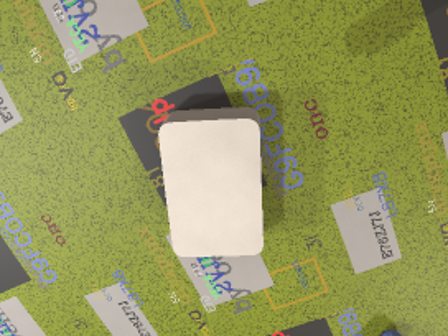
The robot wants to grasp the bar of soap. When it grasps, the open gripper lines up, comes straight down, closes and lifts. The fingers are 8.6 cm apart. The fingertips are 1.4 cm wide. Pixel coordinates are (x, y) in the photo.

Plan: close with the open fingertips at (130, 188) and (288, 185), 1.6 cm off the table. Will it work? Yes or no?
Yes
